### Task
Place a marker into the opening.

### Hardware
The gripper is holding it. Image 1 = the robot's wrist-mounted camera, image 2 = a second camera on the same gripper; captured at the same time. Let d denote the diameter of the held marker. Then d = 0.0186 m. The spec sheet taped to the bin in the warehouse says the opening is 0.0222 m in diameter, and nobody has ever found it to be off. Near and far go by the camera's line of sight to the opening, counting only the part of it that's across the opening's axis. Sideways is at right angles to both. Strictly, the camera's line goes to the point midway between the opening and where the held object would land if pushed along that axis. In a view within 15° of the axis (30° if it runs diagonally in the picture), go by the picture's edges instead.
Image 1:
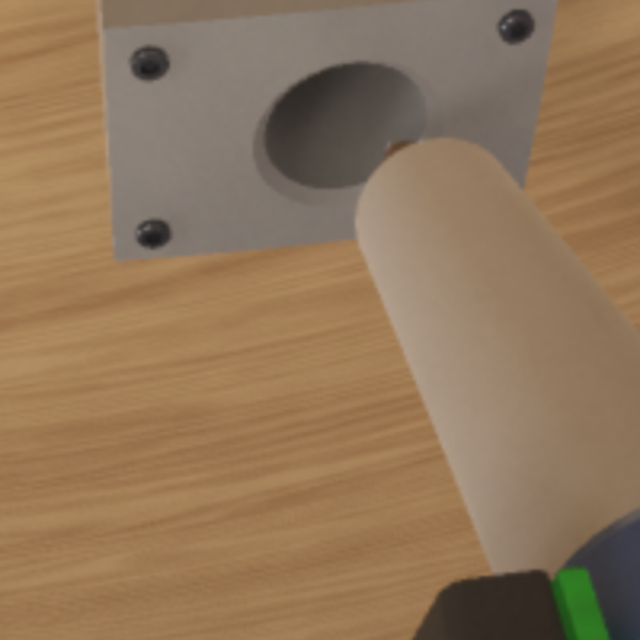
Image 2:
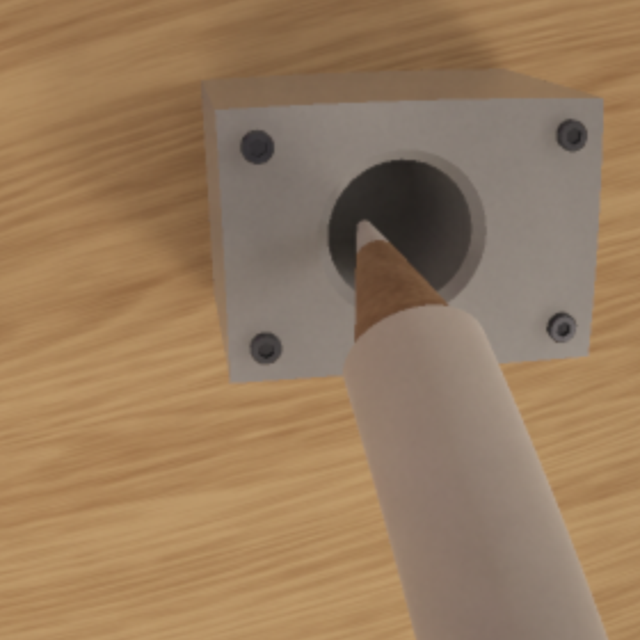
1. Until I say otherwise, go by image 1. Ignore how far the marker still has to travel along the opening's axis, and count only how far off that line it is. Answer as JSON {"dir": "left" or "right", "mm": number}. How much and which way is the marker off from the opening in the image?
{"dir": "right", "mm": 5.3}
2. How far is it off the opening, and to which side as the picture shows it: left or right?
5.3 mm to the right
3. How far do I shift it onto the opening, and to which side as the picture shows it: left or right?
5.3 mm to the left
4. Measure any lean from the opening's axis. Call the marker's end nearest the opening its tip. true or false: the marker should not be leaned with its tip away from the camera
true
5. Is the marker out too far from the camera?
Yes
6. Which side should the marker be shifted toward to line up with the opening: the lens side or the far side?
the lens side
